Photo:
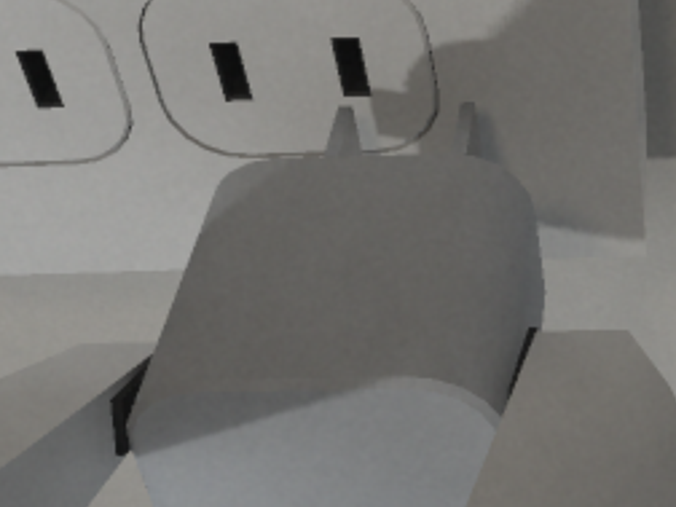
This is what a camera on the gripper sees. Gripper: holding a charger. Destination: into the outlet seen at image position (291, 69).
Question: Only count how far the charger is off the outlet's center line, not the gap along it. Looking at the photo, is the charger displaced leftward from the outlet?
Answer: No
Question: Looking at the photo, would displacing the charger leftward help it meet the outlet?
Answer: Yes
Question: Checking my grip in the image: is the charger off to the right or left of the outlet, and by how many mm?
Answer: Right, 13.4 mm
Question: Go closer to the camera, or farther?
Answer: Closer.
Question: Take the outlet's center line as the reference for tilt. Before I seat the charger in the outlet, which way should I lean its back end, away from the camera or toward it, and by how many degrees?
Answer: Away from the camera, by 2 degrees.
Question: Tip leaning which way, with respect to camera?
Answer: Away from the camera.
